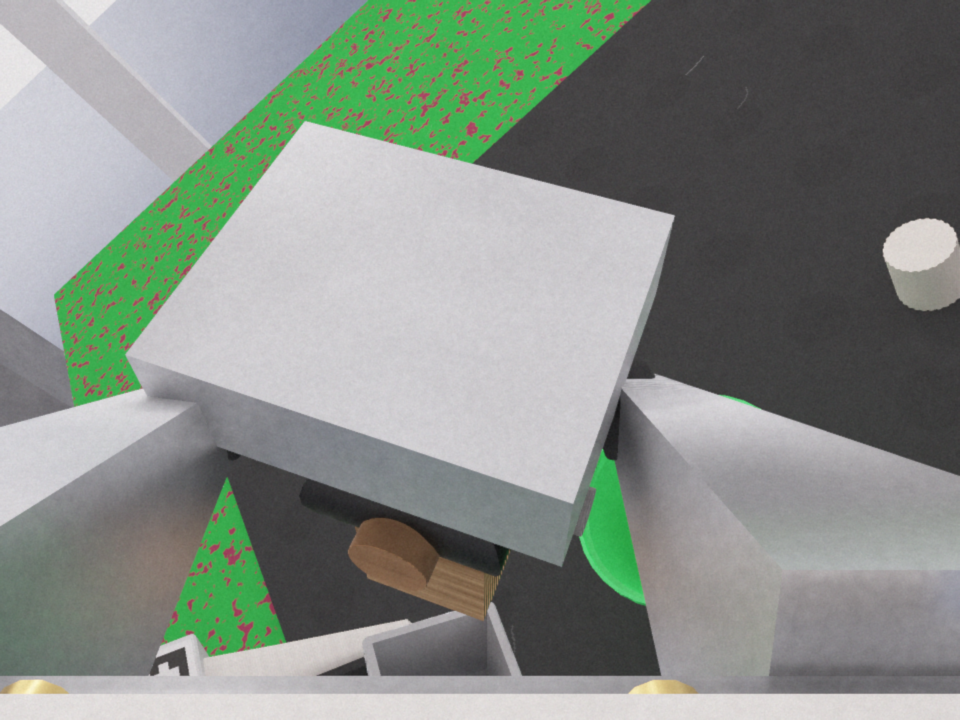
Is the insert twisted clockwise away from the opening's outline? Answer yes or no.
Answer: Yes

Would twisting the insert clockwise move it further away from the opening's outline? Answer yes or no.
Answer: Yes

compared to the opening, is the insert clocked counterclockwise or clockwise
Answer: clockwise

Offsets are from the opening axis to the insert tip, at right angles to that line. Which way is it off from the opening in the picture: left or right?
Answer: Right

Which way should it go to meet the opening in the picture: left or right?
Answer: Left

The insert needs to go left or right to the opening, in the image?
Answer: Left

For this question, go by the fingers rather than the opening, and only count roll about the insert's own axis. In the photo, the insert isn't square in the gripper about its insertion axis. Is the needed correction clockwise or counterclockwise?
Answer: Counterclockwise

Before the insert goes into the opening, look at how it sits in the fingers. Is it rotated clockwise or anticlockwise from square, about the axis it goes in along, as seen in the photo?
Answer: It's rotated clockwise from square.

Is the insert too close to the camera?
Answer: No.

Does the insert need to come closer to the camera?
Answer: Yes.

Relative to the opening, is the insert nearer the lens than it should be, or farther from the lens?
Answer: Farther

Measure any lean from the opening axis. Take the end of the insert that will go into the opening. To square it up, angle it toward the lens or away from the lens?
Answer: Toward the lens

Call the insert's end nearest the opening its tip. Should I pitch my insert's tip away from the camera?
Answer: No.
